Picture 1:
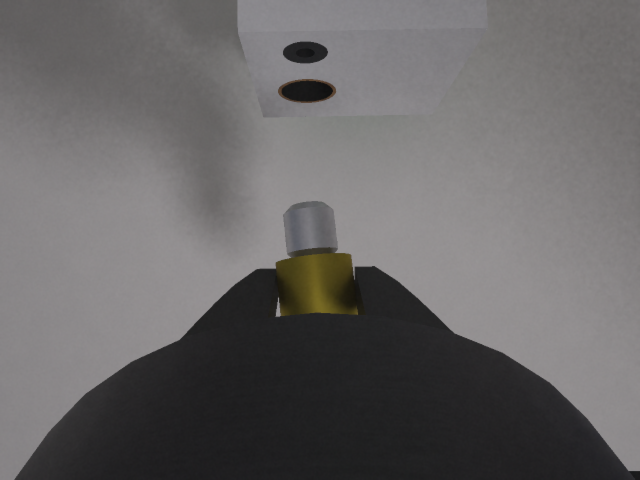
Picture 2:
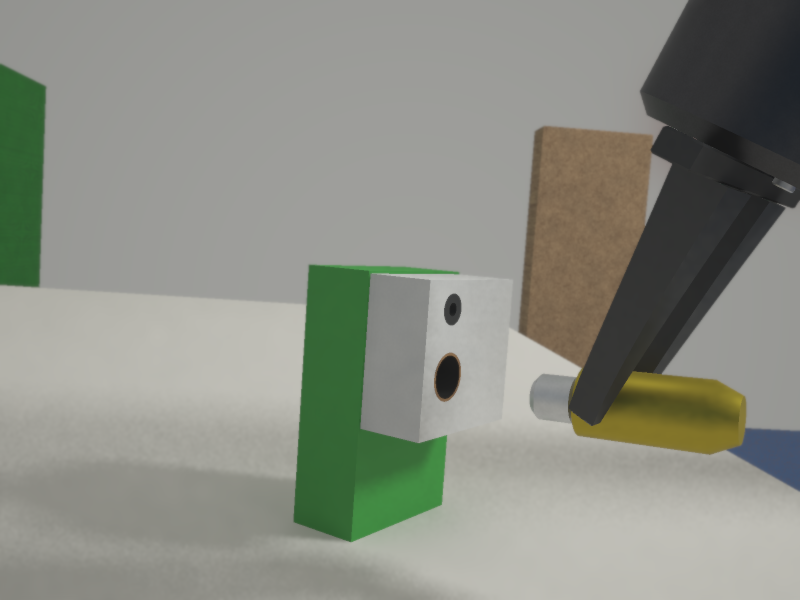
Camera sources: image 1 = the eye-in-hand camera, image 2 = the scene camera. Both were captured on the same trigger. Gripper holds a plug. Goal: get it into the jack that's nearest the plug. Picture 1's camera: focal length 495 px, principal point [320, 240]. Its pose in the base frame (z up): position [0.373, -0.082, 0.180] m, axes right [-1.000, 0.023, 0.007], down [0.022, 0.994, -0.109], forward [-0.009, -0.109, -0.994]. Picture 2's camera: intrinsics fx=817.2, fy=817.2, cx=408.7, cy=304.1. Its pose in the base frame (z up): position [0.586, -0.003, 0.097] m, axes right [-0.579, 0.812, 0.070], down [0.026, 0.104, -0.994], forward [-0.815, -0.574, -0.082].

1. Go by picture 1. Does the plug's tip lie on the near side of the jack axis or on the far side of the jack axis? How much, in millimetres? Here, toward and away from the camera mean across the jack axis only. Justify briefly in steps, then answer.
Picture 1: tip at [307, 205], jack at [307, 91]
Picture 2: tip at [535, 395], jack at [447, 377]
Let g be the gap along the axis, d the offset away from picture 1's camera, and s the offset to the right in picture 1
s ≈ -0.5 mm
In picture 1 it looks 28.1 mm out along the axis: 0.92 g + 0.39 d = 28.1
In picture 2 it looks 0.6 mm across the axis (down is positive): 0.98 d - 0.18 s = 0.6
Solving: g = 30.3 mm, d = 0.5 mm
Answer: Far side, 0.5 mm
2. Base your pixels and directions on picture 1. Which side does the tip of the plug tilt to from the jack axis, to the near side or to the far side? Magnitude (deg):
Far side, 3°
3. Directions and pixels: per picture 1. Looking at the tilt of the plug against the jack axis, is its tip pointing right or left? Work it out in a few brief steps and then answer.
Tip at [307, 205]
20 mm back along its center line: [316, 282]
If it were straight, that would be at [309, 283]
The difference has a component of 6.8 px right
At about 3.97 px/mm, that's 6.8 / 3.97 = 1.7 mm
Its back end leans asin(1.7 / 20) = 5° that way, so its tip points left
Answer: Left
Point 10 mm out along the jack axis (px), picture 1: [307, 128]
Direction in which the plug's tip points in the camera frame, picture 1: [-0.11, -0.98, 0.15]
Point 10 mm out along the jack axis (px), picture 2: [475, 382]
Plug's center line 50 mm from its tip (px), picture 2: [719, 417]
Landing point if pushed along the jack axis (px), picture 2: [446, 379]
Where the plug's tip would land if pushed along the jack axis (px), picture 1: [305, 92]
